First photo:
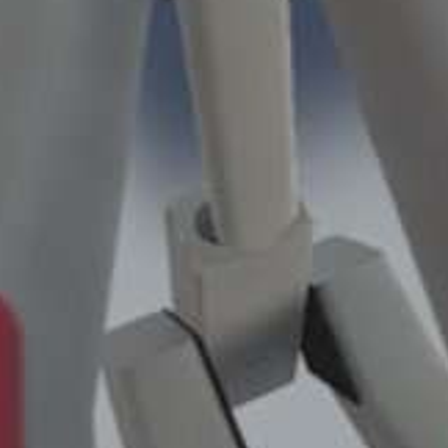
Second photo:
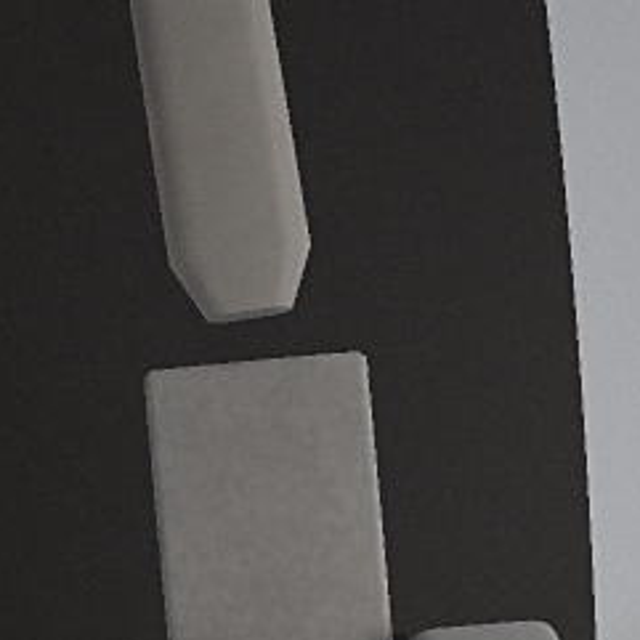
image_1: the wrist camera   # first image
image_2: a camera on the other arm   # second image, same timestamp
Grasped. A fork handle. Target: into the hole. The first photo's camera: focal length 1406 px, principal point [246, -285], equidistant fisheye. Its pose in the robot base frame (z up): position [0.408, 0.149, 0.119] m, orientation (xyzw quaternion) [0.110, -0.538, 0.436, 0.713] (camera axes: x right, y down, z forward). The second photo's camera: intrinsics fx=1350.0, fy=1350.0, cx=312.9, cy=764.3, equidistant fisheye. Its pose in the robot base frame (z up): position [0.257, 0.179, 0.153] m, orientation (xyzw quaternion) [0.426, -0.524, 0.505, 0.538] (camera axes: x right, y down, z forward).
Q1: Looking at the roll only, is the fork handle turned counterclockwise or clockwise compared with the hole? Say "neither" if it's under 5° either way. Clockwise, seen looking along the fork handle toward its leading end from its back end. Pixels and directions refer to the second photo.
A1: neither
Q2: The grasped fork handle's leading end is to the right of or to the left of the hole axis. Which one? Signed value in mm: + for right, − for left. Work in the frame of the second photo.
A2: 0
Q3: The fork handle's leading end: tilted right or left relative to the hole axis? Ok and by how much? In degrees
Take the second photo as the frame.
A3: Right, 4°
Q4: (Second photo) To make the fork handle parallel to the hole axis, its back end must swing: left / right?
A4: Right
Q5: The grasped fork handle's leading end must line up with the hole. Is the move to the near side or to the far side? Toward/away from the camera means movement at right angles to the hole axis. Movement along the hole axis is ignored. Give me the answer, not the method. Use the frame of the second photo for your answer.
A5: Far side
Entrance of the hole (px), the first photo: [239, 213]
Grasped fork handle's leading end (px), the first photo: [257, 234]
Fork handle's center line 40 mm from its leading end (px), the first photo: [237, 34]
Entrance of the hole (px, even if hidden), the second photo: [255, 371]
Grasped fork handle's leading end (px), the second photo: [249, 314]
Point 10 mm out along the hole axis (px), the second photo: [242, 227]
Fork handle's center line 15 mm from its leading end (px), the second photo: [214, 98]
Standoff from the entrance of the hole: 3 mm
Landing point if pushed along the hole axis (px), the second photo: [253, 360]
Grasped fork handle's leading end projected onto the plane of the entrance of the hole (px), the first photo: [257, 246]
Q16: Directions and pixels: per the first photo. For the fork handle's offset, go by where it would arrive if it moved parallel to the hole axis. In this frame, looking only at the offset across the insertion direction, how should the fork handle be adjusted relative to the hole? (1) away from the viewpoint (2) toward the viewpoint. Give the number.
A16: 1
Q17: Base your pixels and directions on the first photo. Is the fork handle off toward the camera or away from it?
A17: toward
